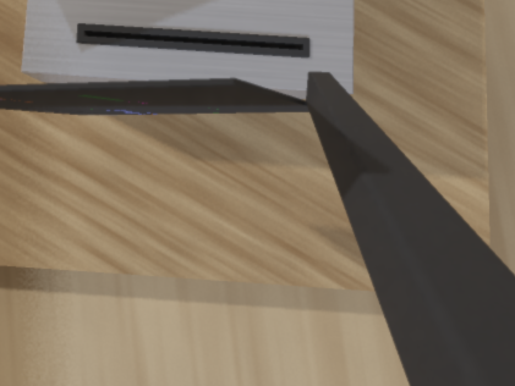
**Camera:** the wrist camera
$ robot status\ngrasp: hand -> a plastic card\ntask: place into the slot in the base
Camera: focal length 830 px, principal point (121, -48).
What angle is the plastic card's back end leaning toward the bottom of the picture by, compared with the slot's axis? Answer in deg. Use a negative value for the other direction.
-1

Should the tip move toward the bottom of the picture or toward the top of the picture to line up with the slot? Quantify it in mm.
up, 18 mm

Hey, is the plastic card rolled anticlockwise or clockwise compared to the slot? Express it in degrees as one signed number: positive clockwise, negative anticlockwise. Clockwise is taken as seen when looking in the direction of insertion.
-4

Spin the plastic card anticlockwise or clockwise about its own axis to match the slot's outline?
clockwise
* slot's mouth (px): (193, 40)
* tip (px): (199, 111)
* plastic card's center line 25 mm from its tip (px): (165, 107)
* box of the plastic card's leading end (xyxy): [90, 107, 320, 115]
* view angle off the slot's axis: 7°

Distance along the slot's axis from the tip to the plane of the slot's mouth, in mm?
Hard to tell from nearly end-on: roughly 15 to 37 mm. A side view would settle it.
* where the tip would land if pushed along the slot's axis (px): (191, 112)
